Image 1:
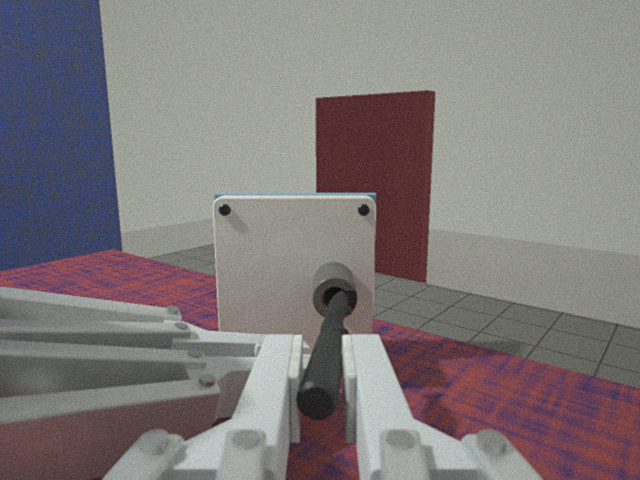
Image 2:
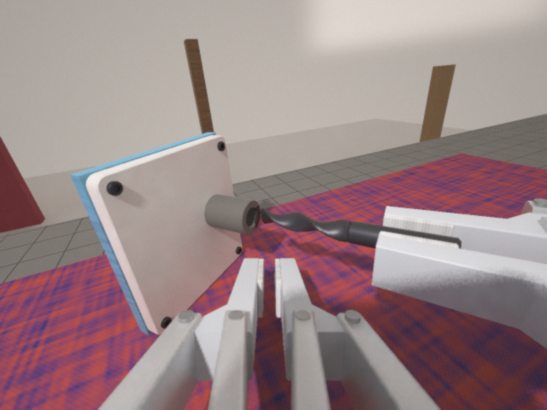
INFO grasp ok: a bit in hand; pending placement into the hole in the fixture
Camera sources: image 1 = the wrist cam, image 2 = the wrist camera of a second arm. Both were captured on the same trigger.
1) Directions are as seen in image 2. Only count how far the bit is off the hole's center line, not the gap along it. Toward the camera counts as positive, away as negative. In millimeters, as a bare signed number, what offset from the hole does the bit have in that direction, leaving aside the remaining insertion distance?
-1.9
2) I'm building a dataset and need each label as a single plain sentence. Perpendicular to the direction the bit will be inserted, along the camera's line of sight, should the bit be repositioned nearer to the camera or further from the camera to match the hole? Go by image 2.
It should be repositioned nearer to the camera.
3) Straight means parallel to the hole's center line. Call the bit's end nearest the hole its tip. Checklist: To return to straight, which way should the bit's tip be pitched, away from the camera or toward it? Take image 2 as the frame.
The tip should be pitched 8° toward the camera.
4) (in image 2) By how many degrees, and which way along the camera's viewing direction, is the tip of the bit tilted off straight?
8° away from the camera
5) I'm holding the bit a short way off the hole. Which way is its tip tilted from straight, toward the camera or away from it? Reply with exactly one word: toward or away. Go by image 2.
away
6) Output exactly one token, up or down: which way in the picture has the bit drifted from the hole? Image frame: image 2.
up
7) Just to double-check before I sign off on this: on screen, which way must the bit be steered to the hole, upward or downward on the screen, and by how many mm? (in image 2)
Downward, 2.0 mm
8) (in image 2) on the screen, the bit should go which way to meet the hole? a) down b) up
a
